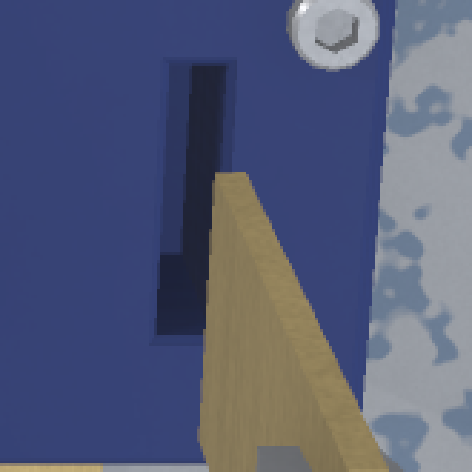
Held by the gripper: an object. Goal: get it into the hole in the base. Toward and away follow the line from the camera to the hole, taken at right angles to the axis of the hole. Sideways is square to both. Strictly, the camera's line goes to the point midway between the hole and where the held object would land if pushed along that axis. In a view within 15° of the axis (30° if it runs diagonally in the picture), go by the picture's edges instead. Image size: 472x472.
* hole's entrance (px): x=192, y=205
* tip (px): x=221, y=307
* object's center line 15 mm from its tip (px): x=263, y=413
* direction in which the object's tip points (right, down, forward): [0.00, -0.29, 0.96]
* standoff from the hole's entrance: 17.6 mm
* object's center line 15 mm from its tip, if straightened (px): x=262, y=413
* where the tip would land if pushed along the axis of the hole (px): x=181, y=205
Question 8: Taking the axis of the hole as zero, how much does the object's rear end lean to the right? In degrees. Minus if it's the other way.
0.1
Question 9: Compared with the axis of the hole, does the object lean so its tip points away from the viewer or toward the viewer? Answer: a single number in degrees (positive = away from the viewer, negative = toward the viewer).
-0.1
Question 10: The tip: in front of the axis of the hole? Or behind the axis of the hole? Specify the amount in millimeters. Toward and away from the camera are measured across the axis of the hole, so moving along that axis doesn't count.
in front, 0.4 mm
